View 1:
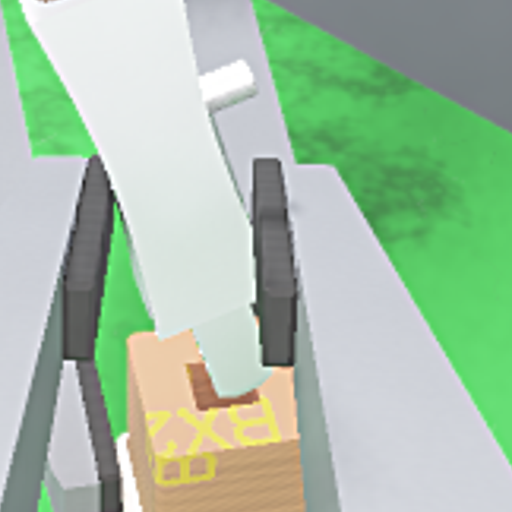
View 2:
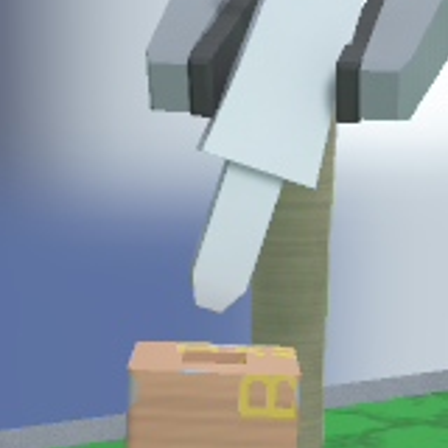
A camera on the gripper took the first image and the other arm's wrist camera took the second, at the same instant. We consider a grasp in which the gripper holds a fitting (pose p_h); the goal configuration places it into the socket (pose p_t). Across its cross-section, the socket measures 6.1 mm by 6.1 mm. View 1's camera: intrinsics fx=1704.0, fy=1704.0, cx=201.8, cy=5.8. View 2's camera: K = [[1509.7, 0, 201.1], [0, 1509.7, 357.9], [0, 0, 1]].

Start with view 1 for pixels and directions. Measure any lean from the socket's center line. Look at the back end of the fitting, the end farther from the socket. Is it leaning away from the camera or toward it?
Toward it
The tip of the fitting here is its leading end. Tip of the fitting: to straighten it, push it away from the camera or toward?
Toward
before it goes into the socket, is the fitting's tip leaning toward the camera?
no
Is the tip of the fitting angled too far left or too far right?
Too far right
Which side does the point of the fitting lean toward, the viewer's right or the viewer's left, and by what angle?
The viewer's right, 15°
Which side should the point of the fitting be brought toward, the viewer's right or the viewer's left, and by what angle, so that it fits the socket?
The viewer's left, 15°
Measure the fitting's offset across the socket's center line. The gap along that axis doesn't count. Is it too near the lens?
Yes
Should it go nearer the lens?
No
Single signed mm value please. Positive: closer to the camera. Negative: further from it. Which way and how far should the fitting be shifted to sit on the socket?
-4
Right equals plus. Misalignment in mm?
2 mm
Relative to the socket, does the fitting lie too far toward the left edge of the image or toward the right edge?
It lies too far toward the right edge.
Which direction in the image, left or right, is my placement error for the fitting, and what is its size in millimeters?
Right, 2 mm
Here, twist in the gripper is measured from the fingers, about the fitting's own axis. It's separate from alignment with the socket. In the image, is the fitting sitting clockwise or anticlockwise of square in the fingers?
anticlockwise
